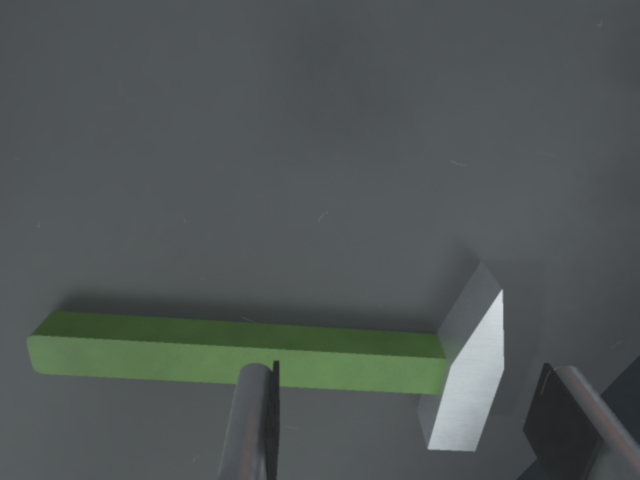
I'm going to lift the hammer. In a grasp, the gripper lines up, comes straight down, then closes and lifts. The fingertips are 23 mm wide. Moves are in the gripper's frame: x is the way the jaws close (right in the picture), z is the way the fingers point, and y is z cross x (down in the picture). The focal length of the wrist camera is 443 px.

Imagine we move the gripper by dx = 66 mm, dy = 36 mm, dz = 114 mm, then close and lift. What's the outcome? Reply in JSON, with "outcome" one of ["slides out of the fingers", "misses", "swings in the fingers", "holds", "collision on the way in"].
{"outcome": "swings in the fingers"}

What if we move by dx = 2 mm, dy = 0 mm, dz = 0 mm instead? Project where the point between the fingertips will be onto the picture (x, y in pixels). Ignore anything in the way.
[416, 396]

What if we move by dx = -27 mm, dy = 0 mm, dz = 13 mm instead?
[300, 359]
